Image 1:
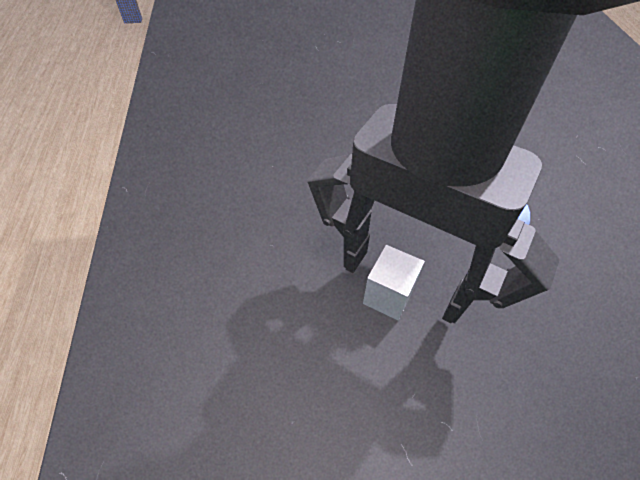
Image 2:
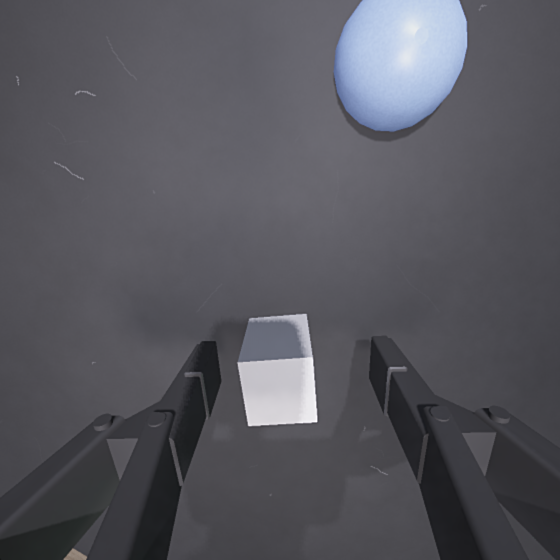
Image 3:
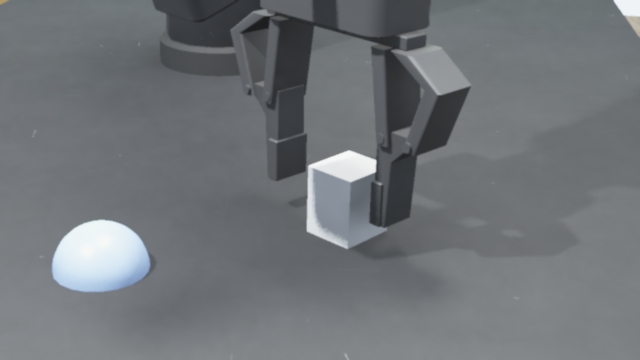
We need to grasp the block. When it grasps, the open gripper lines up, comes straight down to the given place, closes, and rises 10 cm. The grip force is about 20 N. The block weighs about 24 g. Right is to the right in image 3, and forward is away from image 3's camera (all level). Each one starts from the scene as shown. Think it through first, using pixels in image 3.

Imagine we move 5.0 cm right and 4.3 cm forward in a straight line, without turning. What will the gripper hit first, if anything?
Path of the gripper's tip: (335, 195) to (430, 165)
Height above the table: 1.8 cm to 1.8 cm
Nothing is in the way.
Answer: Nothing

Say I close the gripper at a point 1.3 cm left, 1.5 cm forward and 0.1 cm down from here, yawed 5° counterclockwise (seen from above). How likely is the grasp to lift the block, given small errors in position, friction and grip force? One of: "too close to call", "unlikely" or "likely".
Open fingertips: (263, 167) and (358, 202)
Their height above the table: 1.7 cm
Way in: a finger hits the block at (382, 167).
Answer: unlikely

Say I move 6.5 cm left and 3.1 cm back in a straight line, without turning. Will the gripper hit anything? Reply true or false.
Path of the gripper's tip: (335, 195) to (192, 220)
Height above the table: 1.8 cm to 1.8 cm
Nothing is in the way.
Answer: false
